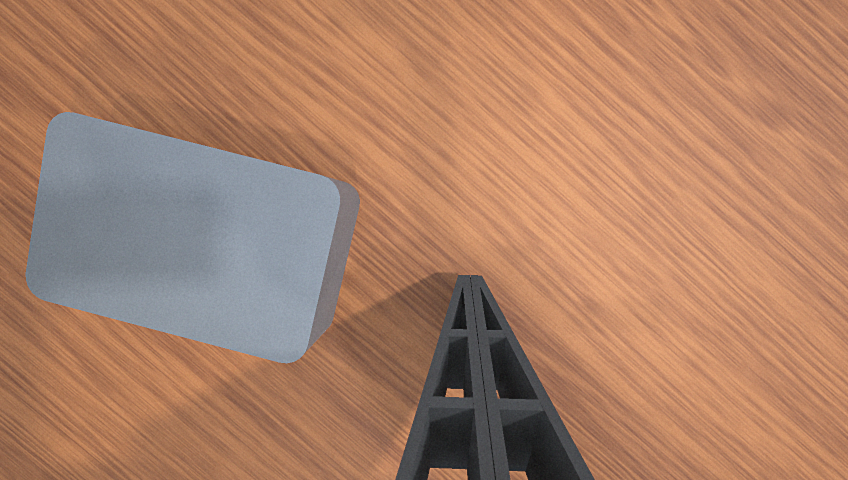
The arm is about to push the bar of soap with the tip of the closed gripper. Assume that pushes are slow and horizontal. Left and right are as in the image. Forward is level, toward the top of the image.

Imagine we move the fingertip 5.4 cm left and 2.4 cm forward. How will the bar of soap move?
It slides, and turns counterclockwise by about 10° (seen from above).

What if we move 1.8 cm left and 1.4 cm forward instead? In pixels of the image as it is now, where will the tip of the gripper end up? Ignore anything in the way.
[411, 252]
